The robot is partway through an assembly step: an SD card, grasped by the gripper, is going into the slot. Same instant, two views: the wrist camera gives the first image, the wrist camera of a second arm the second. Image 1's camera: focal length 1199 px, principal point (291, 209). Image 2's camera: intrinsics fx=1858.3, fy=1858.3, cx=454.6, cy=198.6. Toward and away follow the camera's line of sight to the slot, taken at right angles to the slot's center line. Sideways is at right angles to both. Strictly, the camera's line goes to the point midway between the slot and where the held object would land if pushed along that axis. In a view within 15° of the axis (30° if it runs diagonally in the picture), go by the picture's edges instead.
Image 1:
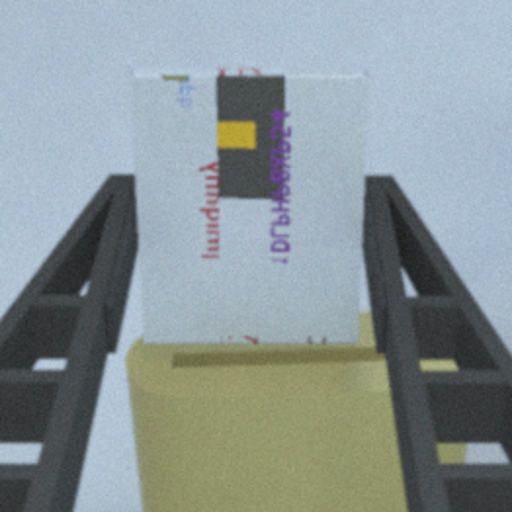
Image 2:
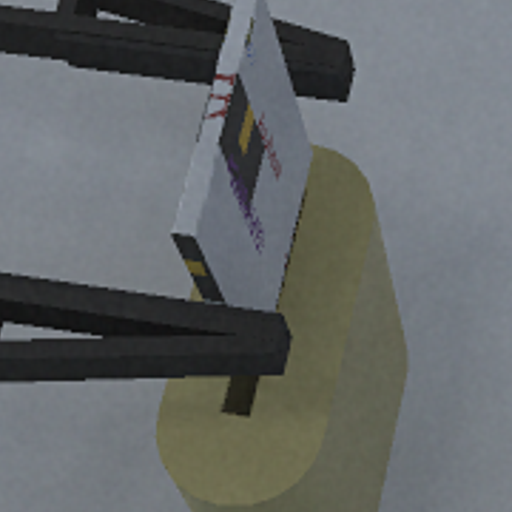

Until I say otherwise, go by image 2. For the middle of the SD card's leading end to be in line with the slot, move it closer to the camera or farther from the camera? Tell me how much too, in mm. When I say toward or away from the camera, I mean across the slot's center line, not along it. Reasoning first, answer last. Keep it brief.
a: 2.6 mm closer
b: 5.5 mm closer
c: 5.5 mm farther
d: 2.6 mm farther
Image 2: bottom at (277, 260), slot at (264, 298)
Image 1: bottom at (251, 339), slot at (282, 356)
Let g be the gap along the axis, d the offset away from image 2's camera, and s the offset to the right in image 2
s ≈ 2.4 mm
In image 2 it looks 3.1 mm out along the axis: 0.45 g + 0.89 d - 0.01 s = 3.1
In image 1 it looks 2.0 mm out along the axis: 0.83 g - 0.28 d + 0.48 s = 2.0
Solving: g = 1.9 mm, d = 2.6 mm
=> a
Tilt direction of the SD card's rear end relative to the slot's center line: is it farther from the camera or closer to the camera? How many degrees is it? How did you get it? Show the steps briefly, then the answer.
If it were straight, the SD card would be seen about 28° from end-on
It's seen about 25° from end-on
Its rear end leans 28 - 25 = 3° closer to the camera, so its bottom points farther from the camera
=> 3 deg closer
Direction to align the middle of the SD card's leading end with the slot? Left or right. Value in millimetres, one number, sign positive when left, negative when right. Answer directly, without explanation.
2.4
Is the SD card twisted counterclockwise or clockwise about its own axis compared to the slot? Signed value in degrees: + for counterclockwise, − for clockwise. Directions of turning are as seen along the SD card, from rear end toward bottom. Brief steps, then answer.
Across its bottom, its midline runs from (266, 258) to (287, 261)
Matched to the slot, that would run from (266, 258) to (287, 261)
So it's rolled about 0°
=> 0
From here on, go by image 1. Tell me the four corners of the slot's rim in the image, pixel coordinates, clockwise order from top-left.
(174, 353), (390, 345), (392, 359), (172, 366)
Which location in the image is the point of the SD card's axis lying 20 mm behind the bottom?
(250, 179)
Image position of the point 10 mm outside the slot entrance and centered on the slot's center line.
(278, 279)
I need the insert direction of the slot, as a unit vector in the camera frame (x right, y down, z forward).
[0.03, 0.89, 0.45]
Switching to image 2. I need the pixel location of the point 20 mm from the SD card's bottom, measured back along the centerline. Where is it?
(242, 170)
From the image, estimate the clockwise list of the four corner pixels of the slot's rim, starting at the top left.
(279, 187), (305, 191), (249, 415), (221, 411)
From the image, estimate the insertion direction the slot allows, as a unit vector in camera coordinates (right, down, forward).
[0.07, 0.47, 0.88]
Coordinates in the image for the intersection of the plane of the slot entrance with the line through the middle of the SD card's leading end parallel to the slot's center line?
(280, 268)
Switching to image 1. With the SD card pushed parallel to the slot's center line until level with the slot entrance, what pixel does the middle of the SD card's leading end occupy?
(252, 353)
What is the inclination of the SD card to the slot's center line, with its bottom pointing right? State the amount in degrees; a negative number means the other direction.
-2
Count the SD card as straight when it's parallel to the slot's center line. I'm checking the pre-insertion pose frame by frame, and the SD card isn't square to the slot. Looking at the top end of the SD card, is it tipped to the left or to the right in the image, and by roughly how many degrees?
To the right, about 2°
